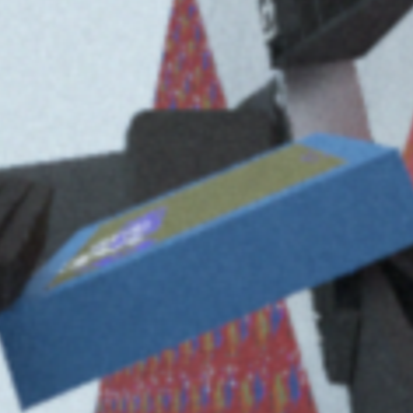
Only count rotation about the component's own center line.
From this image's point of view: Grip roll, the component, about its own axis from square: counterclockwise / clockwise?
Counterclockwise
